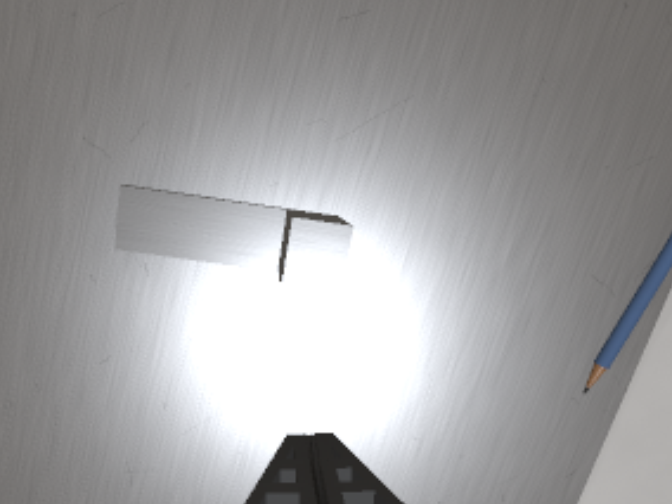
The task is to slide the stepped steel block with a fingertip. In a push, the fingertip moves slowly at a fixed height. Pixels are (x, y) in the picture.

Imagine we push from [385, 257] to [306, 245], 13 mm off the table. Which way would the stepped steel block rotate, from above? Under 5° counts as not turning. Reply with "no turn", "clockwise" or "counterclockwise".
no turn
